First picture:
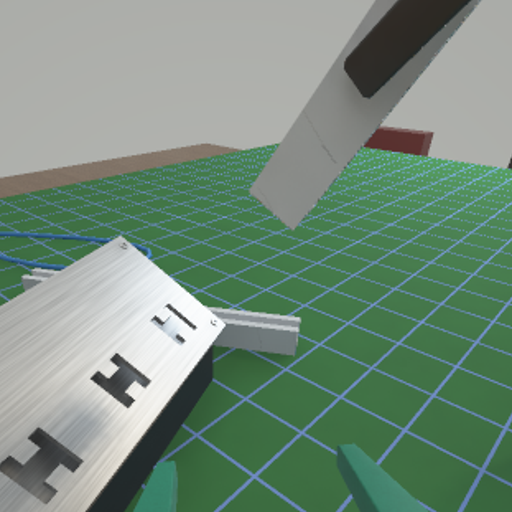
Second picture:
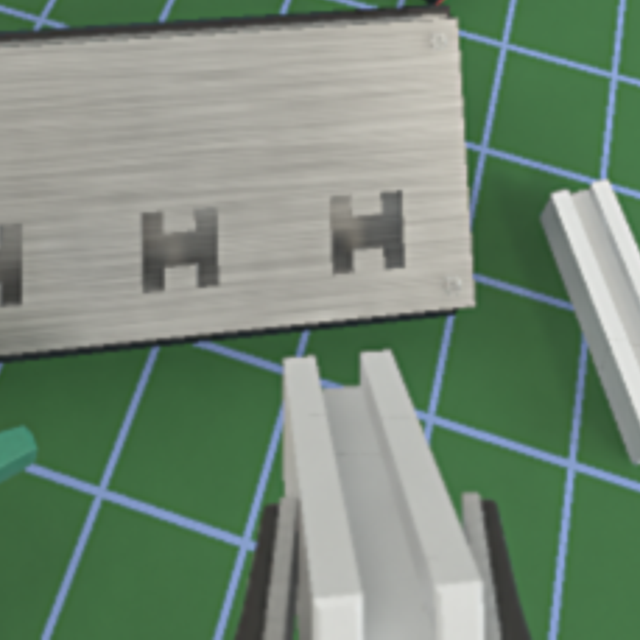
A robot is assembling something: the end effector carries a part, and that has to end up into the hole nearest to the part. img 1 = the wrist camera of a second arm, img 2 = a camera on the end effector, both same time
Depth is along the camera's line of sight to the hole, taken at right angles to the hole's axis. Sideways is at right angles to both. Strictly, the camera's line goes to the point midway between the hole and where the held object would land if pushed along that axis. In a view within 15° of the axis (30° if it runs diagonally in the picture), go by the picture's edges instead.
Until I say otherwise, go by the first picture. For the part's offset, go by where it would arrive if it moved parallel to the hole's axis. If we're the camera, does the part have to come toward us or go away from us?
away from us
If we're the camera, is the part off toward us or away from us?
toward us
